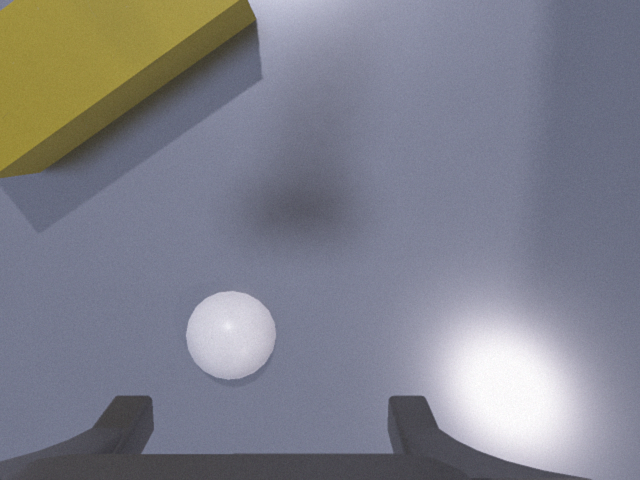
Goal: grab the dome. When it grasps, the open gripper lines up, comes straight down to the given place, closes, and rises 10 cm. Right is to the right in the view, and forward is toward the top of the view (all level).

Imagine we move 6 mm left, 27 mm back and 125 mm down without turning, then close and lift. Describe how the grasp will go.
A finger hits the dome on the way in.

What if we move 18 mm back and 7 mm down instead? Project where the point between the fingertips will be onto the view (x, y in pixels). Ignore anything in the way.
(274, 459)

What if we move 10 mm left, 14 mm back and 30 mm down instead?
(246, 403)

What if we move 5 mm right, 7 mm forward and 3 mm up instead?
(289, 394)
